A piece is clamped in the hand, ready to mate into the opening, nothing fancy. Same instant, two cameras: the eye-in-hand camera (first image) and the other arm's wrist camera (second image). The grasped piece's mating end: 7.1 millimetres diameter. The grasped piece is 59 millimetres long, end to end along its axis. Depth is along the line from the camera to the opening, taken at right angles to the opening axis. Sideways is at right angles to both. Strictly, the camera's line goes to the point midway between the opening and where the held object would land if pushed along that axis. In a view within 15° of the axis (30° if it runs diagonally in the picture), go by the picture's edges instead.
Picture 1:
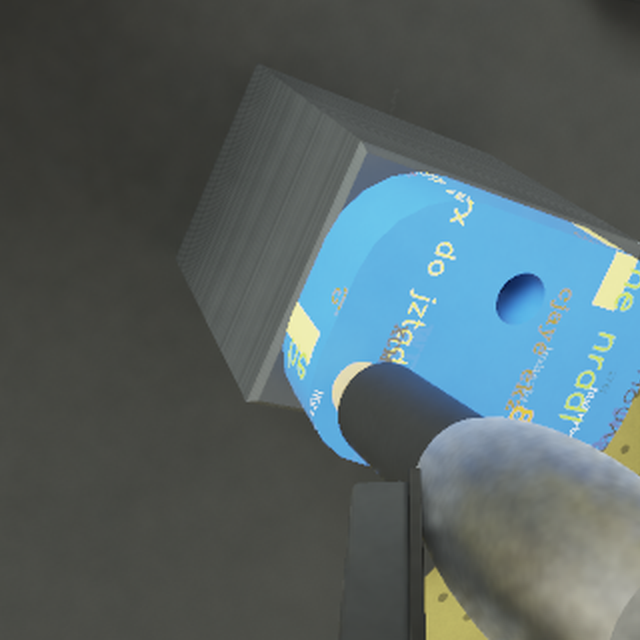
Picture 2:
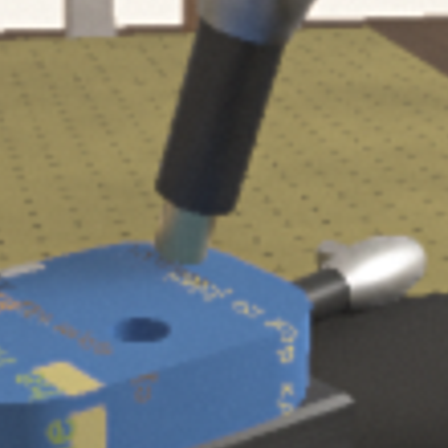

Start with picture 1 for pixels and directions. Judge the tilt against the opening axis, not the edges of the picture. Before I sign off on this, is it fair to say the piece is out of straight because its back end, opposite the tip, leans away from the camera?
No

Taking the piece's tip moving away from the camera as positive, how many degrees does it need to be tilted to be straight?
-13°
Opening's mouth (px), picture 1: x=520, y=299
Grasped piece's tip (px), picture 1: x=359, y=390
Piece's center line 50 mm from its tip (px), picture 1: x=597, y=583
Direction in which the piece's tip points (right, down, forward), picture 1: [-0.38, -0.03, 0.92]
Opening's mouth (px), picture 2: x=139, y=330
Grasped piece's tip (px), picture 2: x=179, y=251
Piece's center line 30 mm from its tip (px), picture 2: x=243, y=27
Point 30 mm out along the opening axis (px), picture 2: x=136, y=64
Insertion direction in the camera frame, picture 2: [-0.01, 0.89, 0.46]
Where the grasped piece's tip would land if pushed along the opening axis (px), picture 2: x=179, y=259
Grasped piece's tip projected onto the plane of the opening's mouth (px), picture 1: x=356, y=385

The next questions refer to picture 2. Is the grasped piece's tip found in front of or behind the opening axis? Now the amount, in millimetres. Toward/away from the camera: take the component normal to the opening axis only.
Behind, 23.4 mm

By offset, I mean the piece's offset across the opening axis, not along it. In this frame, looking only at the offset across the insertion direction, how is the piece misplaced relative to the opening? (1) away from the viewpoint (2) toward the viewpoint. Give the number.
1
